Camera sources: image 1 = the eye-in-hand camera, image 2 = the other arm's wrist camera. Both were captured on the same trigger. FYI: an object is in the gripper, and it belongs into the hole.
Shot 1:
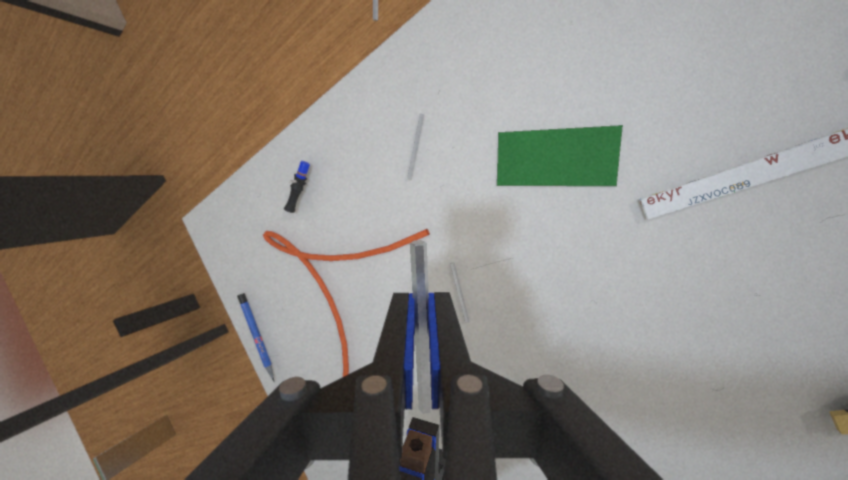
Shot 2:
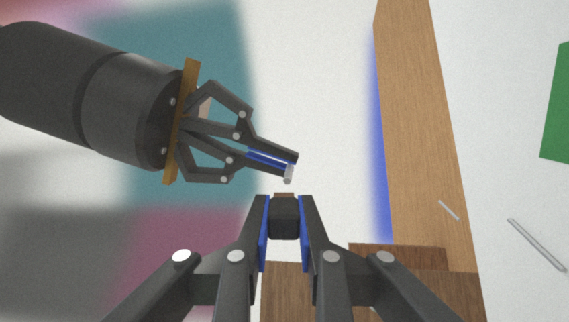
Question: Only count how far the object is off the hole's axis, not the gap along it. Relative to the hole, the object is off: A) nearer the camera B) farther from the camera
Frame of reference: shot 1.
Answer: B
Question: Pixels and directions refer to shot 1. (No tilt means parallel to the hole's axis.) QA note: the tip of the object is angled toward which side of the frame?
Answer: Right
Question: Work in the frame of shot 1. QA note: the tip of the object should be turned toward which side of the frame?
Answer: Left
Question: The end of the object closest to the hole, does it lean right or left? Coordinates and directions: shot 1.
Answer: It leans right.
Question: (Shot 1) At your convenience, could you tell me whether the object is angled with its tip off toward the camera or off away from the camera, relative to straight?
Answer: Toward
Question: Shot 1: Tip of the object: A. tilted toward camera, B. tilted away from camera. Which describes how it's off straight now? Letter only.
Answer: A
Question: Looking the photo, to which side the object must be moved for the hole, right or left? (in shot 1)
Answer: Left
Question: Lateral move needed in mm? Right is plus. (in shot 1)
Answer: -3 mm
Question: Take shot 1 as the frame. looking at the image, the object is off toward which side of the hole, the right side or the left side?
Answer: the right side
